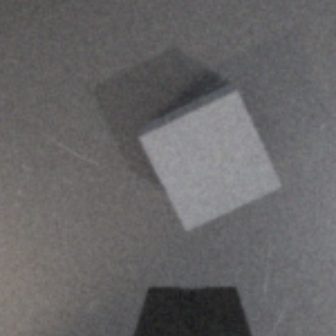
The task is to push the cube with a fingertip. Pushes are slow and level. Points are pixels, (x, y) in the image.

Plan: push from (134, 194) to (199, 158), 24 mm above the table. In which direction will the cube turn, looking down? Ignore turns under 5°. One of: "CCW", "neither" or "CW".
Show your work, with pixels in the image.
In the image, it goes mostly right.
The center of mass is at (209, 152).
The push's line passes through the center of mass.
Pushing right, through the center of mass, slides it with almost no turn.
Answer: neither
